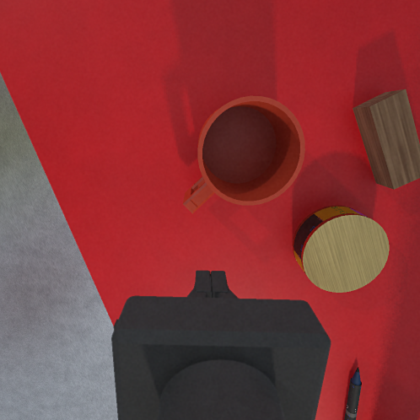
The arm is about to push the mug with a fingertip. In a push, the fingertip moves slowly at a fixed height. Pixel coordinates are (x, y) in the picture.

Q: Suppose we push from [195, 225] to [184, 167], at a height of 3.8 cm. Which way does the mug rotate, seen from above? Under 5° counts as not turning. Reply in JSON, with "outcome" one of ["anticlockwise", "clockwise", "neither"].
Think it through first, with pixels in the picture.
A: In the picture, it goes mostly up.
The center of mass is at [237, 153].
The push's line passes left of the center of mass.
Pushing up, left of the center of mass, turns it clockwise.
Answer: {"outcome": "clockwise"}
